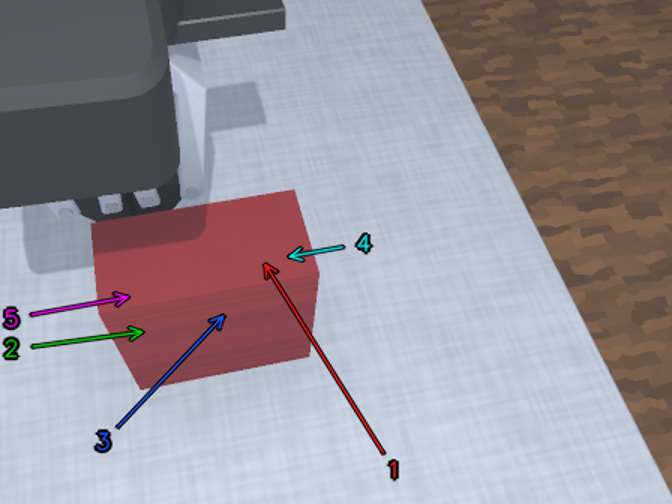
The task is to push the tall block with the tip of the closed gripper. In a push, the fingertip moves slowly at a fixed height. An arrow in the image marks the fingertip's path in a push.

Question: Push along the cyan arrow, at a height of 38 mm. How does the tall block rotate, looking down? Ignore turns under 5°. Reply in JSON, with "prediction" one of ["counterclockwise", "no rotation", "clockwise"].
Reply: {"prediction": "no rotation"}
